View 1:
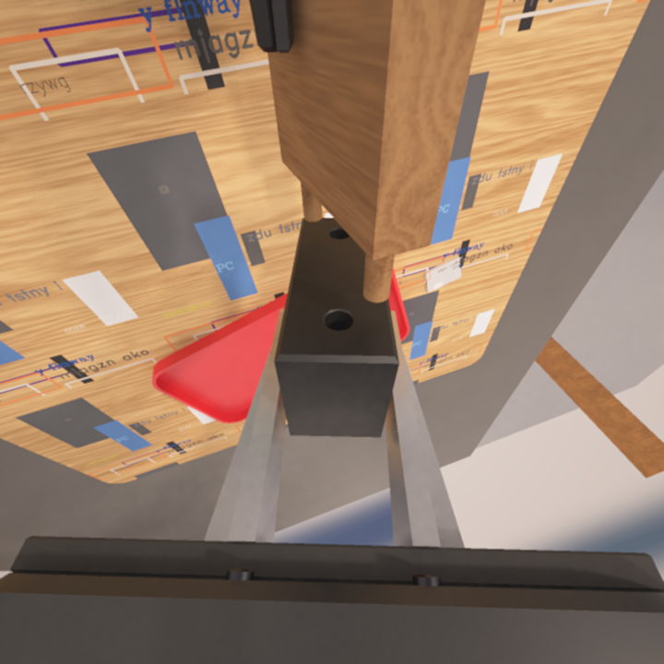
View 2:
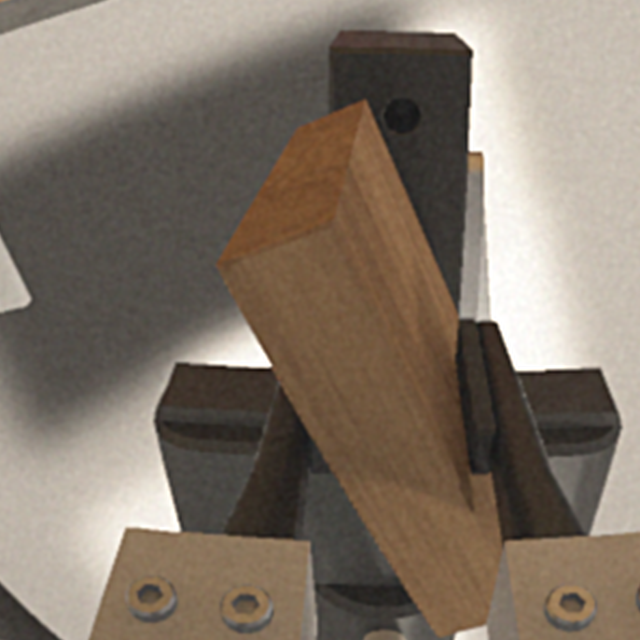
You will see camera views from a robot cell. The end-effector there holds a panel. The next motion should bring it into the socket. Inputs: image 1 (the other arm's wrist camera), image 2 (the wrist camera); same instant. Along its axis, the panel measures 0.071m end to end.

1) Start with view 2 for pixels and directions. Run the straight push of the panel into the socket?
Not yet. Twist the panel 24° clockwise, as seen from its back end. Then push it straight in.

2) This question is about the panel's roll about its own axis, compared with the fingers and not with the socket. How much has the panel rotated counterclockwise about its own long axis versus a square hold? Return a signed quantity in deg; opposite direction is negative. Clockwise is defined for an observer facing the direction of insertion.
24
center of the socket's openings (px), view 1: [339, 269]
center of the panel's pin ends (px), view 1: [339, 251]
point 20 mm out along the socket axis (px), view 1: [340, 201]
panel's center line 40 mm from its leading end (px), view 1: [337, 61]
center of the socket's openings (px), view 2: [399, 221]
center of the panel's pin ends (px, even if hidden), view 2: [400, 233]
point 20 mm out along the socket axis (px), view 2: [402, 260]
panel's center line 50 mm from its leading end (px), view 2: [398, 374]
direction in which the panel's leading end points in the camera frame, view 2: [0.02, -0.29, 0.96]
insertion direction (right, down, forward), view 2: [0.00, -0.29, 0.96]
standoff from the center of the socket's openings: 0.62 cm
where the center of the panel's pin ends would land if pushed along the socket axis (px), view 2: [399, 221]
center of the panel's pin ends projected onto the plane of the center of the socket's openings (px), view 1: [339, 269]
